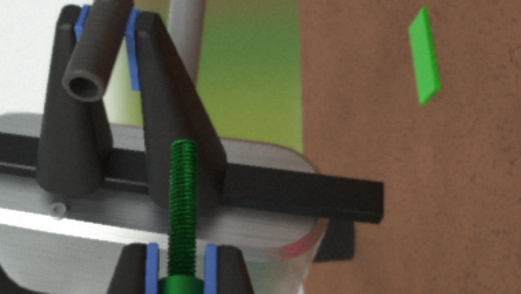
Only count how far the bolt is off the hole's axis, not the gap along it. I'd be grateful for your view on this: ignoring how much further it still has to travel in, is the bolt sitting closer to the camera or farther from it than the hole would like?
farther
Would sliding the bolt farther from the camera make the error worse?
Yes
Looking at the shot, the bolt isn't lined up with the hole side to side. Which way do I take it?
Left
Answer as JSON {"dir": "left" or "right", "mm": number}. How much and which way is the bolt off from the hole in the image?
{"dir": "right", "mm": 19.9}
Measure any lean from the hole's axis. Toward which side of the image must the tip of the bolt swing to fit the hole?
Right
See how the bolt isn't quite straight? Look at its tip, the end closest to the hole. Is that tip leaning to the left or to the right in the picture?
Left
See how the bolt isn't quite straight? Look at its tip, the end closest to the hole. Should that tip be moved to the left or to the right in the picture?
Right
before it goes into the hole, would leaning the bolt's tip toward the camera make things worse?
yes
